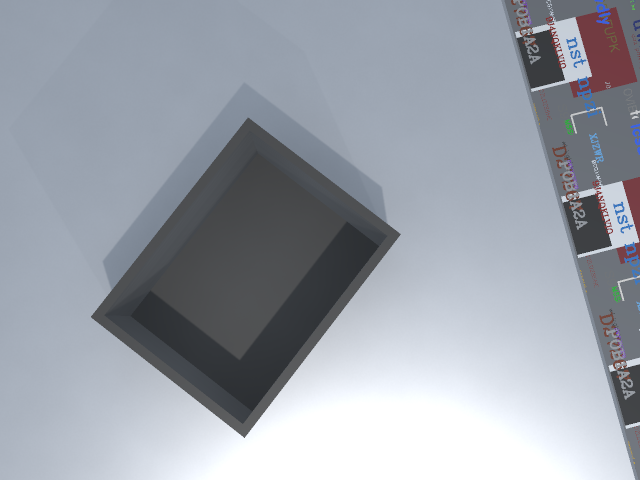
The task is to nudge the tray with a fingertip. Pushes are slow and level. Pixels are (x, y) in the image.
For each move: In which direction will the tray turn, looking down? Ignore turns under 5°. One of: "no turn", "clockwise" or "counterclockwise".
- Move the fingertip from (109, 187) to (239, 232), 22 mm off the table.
clockwise
